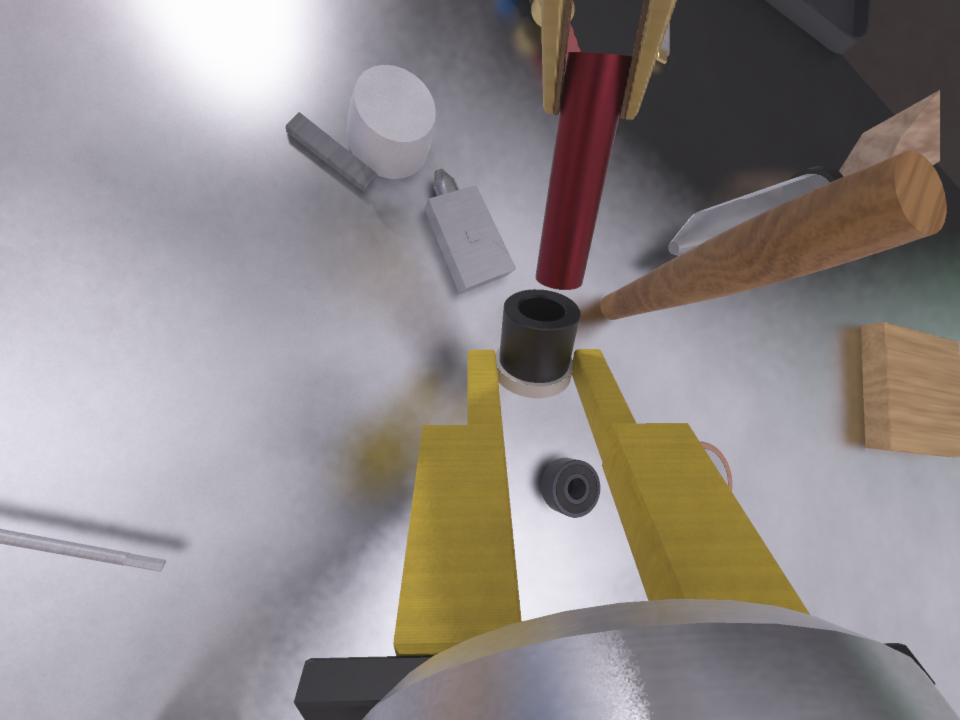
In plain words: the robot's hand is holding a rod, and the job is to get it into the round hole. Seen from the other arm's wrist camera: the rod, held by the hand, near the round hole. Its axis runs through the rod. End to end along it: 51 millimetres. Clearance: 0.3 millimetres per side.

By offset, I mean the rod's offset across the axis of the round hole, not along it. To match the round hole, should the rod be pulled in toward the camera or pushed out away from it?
Pushed out
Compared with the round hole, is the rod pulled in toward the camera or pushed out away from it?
Pulled in
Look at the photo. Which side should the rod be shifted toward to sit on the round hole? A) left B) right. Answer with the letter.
A
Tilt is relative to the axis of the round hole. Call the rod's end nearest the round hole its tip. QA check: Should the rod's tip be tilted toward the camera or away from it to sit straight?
The tip should be tilted 3° away from the camera.
